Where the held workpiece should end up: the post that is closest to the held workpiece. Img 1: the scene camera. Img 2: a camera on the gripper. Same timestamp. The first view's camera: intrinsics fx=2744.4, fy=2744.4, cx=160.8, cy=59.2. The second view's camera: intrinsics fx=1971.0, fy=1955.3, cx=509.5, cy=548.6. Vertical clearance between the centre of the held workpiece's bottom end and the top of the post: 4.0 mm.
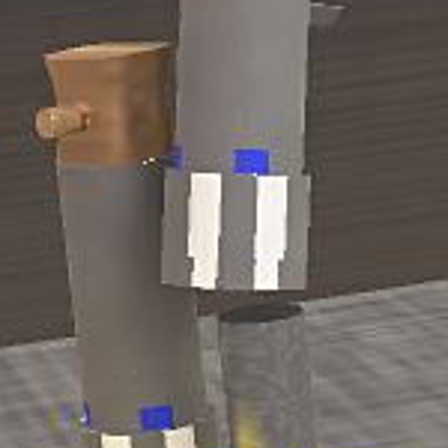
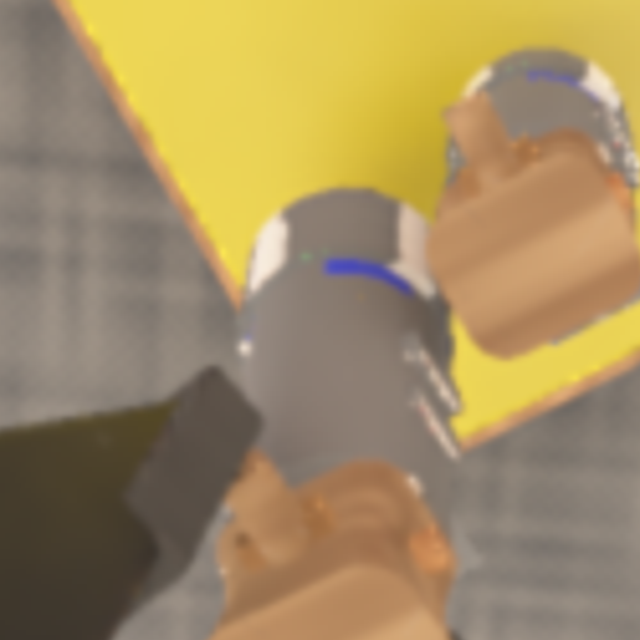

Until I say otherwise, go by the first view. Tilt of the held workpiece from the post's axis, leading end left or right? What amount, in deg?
Left, 8°

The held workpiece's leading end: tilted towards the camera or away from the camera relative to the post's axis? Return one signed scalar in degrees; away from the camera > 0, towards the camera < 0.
-7

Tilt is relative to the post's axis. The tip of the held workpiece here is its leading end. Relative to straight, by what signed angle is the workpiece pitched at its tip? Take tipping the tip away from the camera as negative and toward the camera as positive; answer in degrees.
+7°

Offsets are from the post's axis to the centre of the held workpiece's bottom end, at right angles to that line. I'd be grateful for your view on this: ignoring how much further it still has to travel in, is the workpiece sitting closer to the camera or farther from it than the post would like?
farther

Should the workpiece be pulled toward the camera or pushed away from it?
pulled

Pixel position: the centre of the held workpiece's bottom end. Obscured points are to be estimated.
(233, 285)

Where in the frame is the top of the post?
(260, 313)

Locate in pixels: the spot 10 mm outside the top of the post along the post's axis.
(252, 246)

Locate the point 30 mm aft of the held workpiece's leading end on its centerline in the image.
(241, 80)

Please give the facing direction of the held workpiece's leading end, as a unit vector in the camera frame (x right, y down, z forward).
[-0.04, 1.00, -0.01]

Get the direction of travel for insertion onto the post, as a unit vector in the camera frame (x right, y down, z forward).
[0.11, 0.99, 0.12]

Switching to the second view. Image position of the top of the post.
(322, 298)

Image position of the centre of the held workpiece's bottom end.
(348, 282)

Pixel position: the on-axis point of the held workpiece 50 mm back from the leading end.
(339, 515)

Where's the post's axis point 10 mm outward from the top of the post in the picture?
(311, 320)

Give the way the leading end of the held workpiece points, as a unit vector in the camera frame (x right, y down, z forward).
[-0.06, -0.51, 0.86]

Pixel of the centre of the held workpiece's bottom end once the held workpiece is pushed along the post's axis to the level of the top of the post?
(352, 274)

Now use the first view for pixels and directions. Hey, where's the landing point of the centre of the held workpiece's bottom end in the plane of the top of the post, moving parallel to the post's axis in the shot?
(235, 312)
